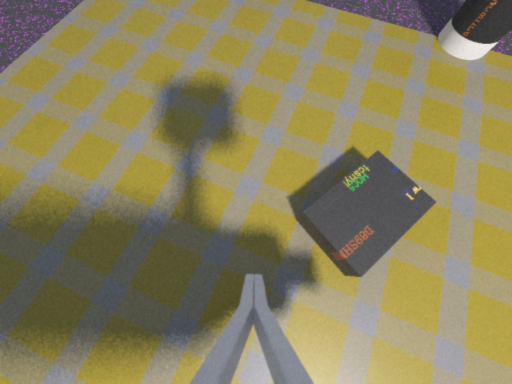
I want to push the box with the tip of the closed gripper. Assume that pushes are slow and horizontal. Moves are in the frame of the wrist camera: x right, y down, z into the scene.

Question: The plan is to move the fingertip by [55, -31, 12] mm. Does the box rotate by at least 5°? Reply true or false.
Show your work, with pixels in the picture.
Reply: The push goes from [253, 283] to [343, 223].
In the picture, it goes mostly right.
The center of mass is at [361, 211]. Projected to the push's height, it's at [365, 209].
The push's line passes through the center of mass.
Pushing right, through the center of mass, slides it with almost no turn.
Answer: false

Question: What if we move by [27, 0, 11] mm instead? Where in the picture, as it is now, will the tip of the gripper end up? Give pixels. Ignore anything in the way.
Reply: [298, 275]
